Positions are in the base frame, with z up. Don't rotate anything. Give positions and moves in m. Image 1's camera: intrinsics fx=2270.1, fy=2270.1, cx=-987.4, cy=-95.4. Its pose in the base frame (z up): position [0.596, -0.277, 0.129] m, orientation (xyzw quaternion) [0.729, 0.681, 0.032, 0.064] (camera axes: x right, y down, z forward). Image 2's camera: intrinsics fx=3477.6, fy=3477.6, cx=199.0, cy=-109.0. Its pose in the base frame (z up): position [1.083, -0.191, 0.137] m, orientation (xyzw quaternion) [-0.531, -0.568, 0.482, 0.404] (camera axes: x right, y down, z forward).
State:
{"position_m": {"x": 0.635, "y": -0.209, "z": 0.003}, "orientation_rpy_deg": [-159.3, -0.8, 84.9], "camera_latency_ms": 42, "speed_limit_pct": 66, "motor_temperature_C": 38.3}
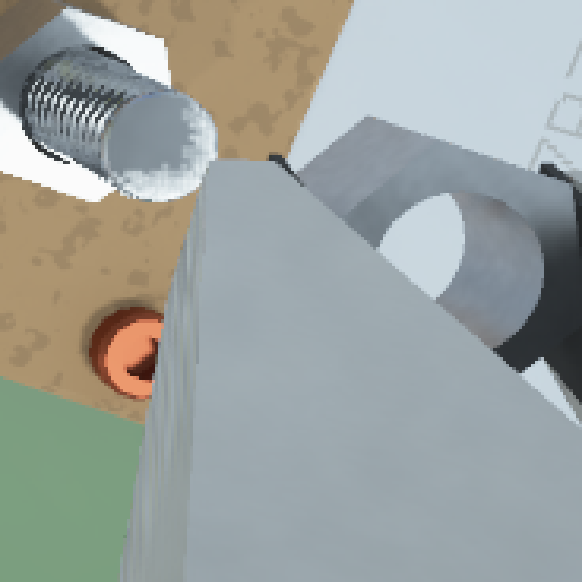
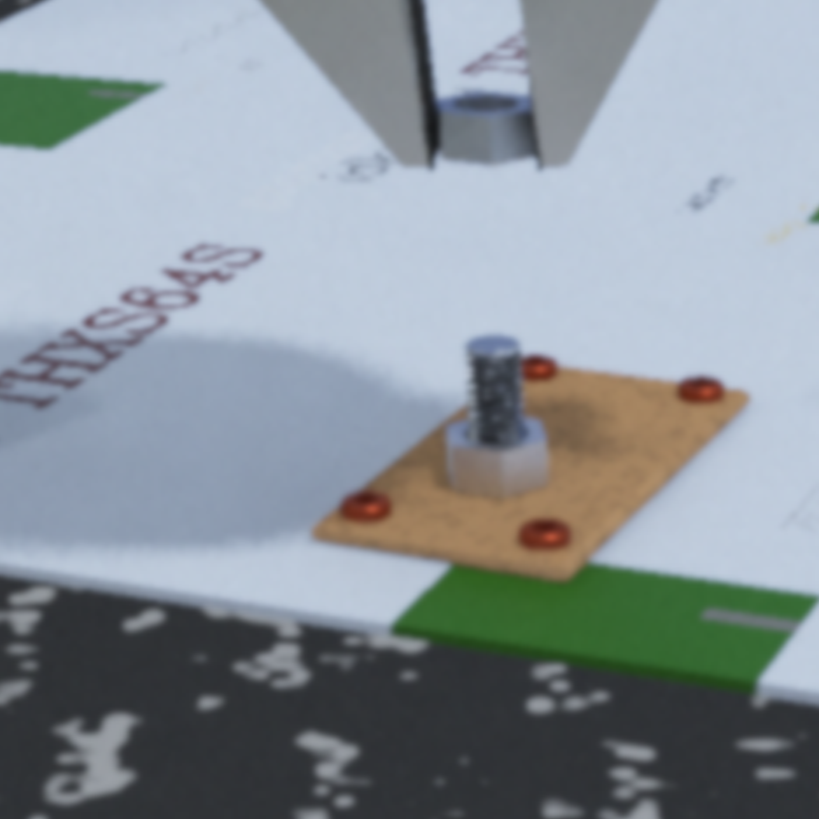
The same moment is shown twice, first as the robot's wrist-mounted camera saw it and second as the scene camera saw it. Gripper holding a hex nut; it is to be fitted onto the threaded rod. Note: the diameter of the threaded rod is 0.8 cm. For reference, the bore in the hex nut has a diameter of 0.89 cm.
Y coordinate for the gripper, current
-0.209
